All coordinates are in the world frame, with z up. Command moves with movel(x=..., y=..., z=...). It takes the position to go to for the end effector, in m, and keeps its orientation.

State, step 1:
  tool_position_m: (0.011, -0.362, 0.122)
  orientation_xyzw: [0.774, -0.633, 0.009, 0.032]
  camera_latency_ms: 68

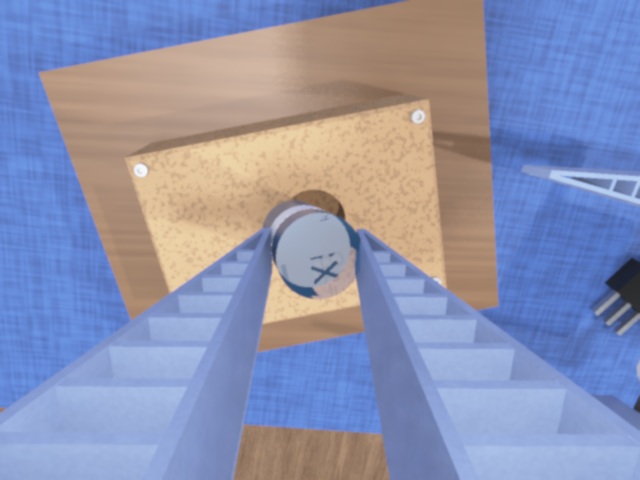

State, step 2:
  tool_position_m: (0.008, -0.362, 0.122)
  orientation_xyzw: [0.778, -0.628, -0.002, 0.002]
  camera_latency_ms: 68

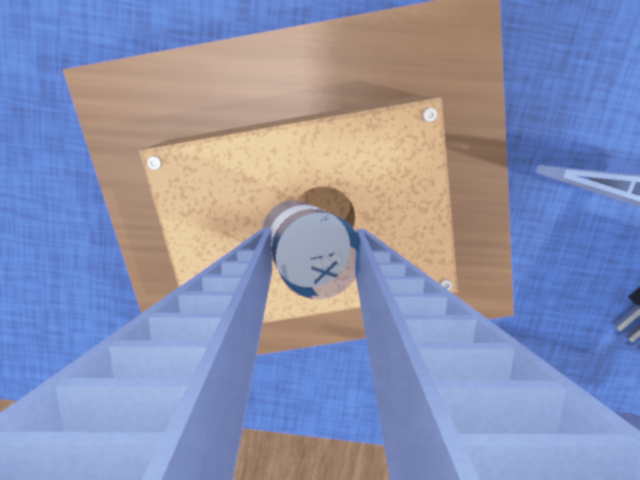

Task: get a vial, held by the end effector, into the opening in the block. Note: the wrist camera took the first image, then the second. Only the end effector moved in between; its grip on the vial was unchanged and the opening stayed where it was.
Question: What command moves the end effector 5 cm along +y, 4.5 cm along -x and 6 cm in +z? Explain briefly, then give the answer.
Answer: Now at (0.008, -0.362, 0.122)
Move by (-0.045, 0.050, 0.060)
x: 0.008 - 0.045 = -0.037
y: -0.362 + 0.050 = -0.312
z: 0.122 + 0.060 = 0.182
Answer: movel(x=-0.037, y=-0.312, z=0.182)
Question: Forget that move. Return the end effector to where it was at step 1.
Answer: movel(x=0.011, y=-0.362, z=0.122)
